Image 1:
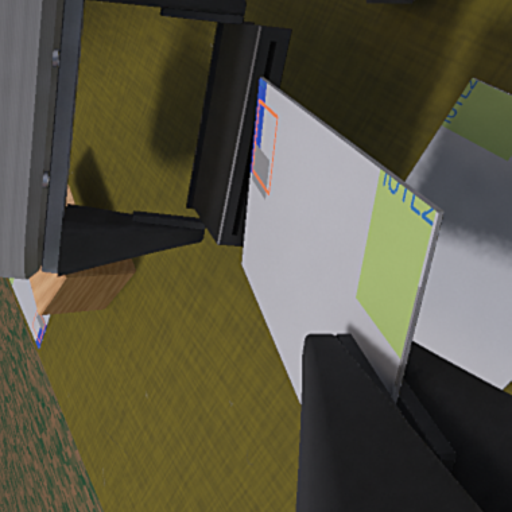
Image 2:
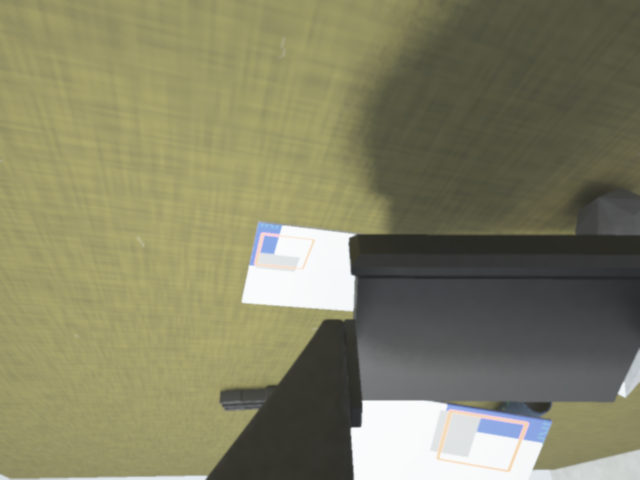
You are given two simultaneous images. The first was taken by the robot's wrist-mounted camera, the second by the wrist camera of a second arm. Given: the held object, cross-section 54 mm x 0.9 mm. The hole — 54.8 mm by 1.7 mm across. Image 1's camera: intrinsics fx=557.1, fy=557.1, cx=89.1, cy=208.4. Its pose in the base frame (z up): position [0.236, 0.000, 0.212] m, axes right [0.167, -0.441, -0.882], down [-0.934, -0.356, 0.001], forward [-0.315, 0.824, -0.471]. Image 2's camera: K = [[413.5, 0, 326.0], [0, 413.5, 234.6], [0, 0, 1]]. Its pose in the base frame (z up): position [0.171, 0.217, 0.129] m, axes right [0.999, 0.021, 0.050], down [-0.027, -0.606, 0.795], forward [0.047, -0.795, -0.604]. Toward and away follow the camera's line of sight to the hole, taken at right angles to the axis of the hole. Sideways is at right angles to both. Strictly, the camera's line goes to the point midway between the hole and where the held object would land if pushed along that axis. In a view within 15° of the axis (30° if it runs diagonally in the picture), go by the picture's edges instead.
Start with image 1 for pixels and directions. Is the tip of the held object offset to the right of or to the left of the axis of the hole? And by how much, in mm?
left, 1.1 mm

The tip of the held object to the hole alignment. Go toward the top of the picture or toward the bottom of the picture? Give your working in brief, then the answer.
Leading end at (251, 177), hole at (252, 143)
Gap along the axis ≈ 4.9 mm
Pushed straight in, it lands at (246, 172)
Its miss has a component of 28.9 px toward the bottom of the picture
Scale that way ≈ 3.5 px/mm
Offset = 28.9 / 3.5 = 8.3 mm
=> up

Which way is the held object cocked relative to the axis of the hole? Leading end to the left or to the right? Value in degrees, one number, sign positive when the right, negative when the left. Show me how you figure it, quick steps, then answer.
Leading end at (251, 177)
50 mm back along its center line: (309, 266)
If it were straight, that would be at (333, 248)
The difference has a component of 21.2 px to the left
At about 5.18 px/mm, that's 21.2 / 5.18 = 4.1 mm
Its rear end leans asin(4.1 / 50) = 5° that way, so its leading end points to the right
=> 5

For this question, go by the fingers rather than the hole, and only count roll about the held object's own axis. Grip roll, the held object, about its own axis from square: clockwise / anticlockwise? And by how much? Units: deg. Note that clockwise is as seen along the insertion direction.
0°

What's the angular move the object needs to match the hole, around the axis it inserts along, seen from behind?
7 degrees clockwise

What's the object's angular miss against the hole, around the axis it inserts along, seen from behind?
7 degrees counterclockwise

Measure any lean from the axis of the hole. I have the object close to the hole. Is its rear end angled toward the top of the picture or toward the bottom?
Bottom

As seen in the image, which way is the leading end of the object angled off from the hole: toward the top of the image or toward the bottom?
top

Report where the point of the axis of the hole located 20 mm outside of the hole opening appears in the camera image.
(278, 161)

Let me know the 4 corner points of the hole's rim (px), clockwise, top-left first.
(269, 43), (276, 44), (237, 233), (231, 233)

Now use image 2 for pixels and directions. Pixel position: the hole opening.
(476, 387)

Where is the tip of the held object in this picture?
(440, 401)

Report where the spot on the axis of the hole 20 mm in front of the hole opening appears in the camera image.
(464, 440)

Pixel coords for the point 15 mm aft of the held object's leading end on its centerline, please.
(430, 443)

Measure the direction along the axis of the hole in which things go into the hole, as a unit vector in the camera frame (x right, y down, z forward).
[0.00, -0.88, -0.47]

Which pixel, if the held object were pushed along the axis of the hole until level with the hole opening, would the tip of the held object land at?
(443, 388)

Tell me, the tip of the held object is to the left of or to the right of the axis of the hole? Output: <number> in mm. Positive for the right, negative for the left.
-7.5

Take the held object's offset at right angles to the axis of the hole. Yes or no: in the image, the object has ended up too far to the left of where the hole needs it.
Yes
